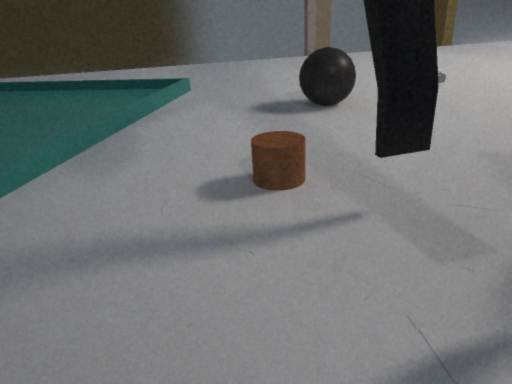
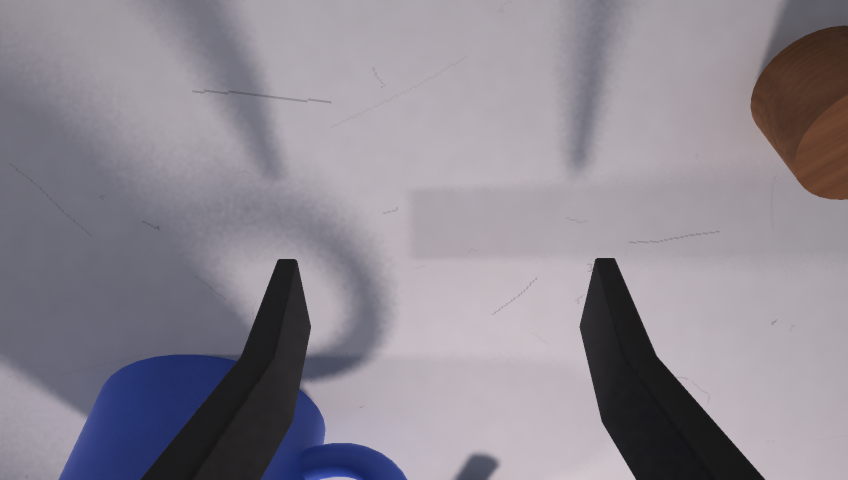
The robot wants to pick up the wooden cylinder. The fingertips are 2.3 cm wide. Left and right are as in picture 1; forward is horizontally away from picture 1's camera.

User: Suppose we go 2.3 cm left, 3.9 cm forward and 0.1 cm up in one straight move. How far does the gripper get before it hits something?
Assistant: All the way
